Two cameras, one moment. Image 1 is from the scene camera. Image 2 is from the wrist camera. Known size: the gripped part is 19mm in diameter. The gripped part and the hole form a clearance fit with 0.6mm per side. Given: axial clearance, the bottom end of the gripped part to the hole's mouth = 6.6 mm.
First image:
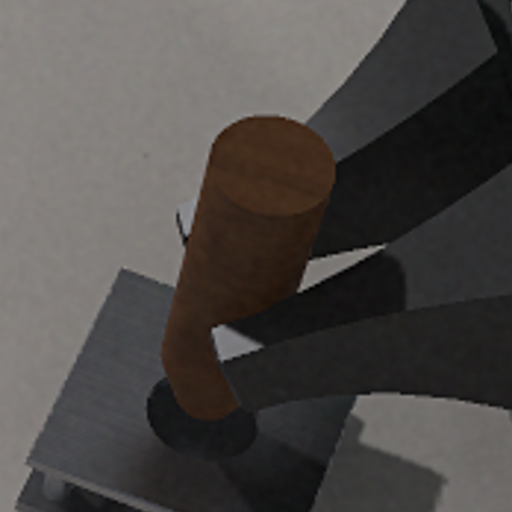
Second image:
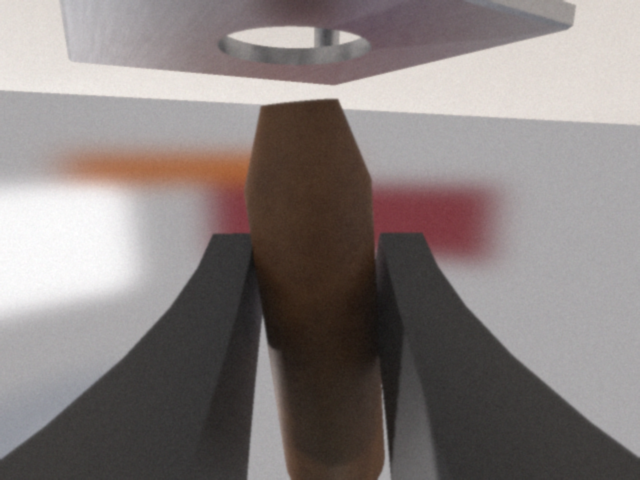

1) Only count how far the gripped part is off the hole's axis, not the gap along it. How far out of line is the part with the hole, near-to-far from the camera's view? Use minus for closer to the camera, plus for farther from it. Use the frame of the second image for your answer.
+0.9 mm
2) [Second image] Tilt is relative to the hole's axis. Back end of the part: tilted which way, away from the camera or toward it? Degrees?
Away from the camera, 4°
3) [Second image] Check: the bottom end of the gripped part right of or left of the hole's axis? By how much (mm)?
right, 0.5 mm
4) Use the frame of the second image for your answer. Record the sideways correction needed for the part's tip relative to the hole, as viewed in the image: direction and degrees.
Right, 5°
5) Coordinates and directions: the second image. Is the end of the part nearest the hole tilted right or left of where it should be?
left
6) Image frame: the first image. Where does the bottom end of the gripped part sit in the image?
(206,393)
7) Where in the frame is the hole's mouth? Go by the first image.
(203,414)
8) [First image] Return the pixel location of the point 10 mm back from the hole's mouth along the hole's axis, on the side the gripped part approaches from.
(214,379)
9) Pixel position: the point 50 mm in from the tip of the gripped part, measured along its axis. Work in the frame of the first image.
(256,220)
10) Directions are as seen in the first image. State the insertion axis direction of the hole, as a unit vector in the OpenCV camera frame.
[-0.09, 0.57, 0.82]
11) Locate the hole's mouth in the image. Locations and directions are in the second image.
(295,49)
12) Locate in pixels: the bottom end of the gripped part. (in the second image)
(299,102)
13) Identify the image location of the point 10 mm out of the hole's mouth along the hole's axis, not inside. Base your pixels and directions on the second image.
(296,127)
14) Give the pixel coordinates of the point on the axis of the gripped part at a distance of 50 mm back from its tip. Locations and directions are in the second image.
(328,394)
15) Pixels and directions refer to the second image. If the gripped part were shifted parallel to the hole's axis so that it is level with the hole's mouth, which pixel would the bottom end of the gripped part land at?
(298,51)
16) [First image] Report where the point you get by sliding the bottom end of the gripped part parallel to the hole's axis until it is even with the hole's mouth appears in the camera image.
(198,416)
